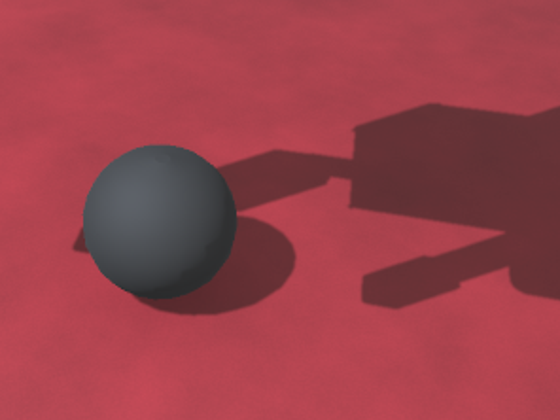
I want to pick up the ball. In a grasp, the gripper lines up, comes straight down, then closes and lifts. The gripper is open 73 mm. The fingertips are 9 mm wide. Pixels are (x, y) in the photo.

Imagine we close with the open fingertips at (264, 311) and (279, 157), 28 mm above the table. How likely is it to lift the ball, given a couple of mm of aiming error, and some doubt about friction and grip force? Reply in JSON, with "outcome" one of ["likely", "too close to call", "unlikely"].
{"outcome": "unlikely"}
